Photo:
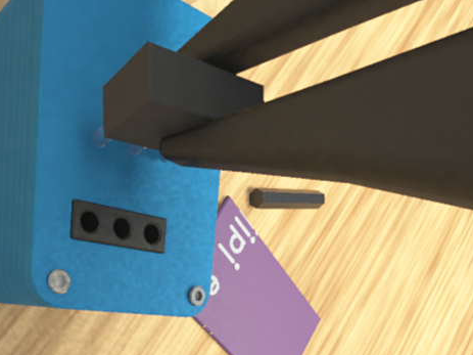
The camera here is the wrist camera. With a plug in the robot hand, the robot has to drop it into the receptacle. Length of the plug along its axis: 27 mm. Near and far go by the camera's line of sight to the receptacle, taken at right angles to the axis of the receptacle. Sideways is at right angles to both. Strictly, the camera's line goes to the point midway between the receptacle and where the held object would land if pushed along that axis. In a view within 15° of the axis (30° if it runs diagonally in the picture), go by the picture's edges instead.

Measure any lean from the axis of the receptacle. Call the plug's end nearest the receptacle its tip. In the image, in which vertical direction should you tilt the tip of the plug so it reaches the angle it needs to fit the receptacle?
Up

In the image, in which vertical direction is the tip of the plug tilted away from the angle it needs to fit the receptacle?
Down

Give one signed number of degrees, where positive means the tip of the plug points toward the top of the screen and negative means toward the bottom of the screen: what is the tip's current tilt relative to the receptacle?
-8.1

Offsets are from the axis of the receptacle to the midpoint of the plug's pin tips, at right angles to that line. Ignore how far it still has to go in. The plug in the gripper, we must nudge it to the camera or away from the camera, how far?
To the camera, 6.9 mm.

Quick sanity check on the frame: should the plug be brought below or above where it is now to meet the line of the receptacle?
Below

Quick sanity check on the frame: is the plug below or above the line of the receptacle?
Above

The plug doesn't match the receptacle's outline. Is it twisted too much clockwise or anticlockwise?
anticlockwise
